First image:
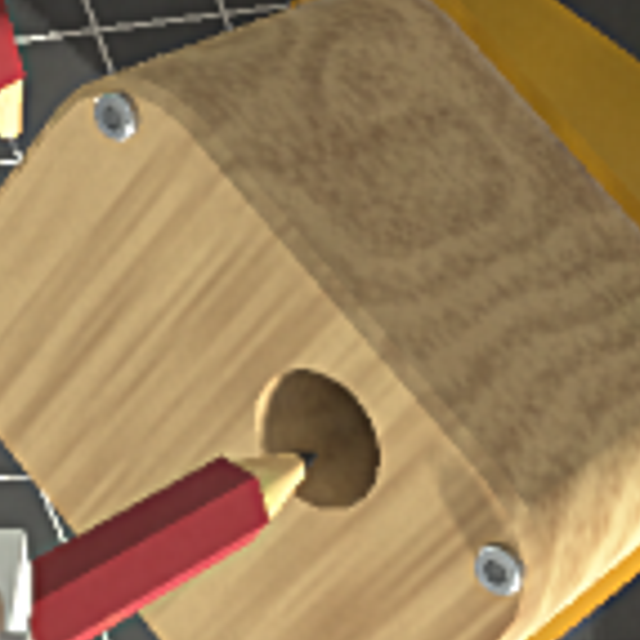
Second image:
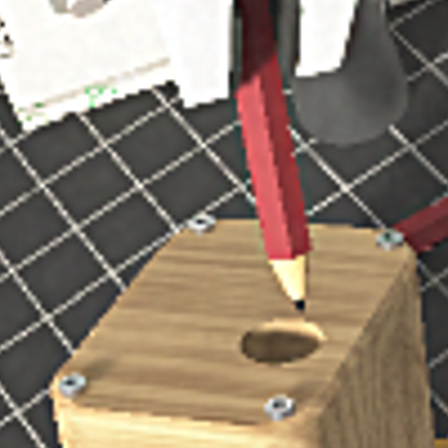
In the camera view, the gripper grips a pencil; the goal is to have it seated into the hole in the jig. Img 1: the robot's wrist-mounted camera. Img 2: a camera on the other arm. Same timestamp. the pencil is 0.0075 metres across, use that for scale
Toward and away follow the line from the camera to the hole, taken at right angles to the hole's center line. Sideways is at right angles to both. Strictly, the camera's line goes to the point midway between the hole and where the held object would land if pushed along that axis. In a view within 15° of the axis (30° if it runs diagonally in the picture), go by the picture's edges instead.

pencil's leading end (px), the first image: (313, 454)
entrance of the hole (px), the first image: (316, 440)
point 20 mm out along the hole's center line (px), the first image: (171, 529)
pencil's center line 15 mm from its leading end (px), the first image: (187, 527)
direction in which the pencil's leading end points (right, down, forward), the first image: [0.67, -0.31, 0.68]
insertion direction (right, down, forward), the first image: [0.59, -0.29, 0.75]
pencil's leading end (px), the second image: (301, 310)
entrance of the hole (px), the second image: (281, 341)
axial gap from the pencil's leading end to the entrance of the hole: 7 mm
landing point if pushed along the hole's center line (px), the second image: (306, 350)
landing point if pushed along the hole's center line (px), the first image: (358, 426)
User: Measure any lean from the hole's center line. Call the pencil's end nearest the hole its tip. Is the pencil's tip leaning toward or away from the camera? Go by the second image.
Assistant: It's leaning toward the camera.
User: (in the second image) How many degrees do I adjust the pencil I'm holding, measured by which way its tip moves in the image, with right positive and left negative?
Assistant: -4°
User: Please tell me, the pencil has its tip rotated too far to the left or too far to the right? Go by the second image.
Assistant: Too far to the right.
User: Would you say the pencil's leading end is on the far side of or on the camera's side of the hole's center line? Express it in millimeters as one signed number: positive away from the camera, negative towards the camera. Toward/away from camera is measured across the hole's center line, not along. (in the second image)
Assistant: -3
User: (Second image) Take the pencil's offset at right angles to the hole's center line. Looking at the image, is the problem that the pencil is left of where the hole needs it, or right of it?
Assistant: It's right of it.
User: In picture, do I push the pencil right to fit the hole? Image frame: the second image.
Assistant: No
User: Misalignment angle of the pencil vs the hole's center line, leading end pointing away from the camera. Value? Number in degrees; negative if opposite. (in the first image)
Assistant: -6
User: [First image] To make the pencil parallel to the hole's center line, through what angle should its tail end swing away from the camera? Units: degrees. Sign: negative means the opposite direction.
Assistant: -6
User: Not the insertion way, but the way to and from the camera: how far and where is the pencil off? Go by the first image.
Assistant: 5 mm too close to the camera
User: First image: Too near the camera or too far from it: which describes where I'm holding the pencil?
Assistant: Too near the camera.
